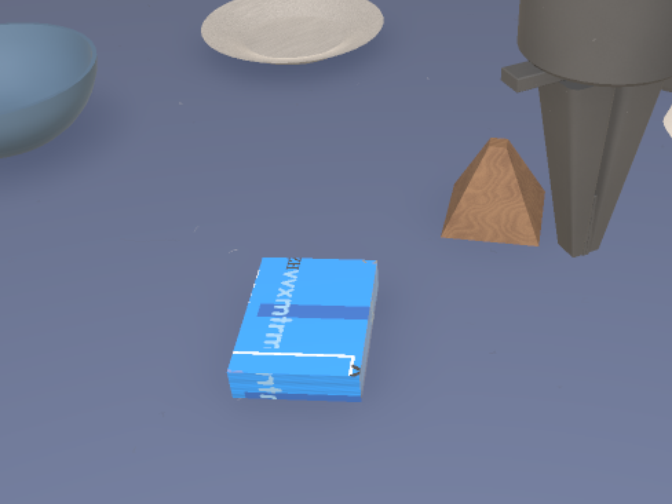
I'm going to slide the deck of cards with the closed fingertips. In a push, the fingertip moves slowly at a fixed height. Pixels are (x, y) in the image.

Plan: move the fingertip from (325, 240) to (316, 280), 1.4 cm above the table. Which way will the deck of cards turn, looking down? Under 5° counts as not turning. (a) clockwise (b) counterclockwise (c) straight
c
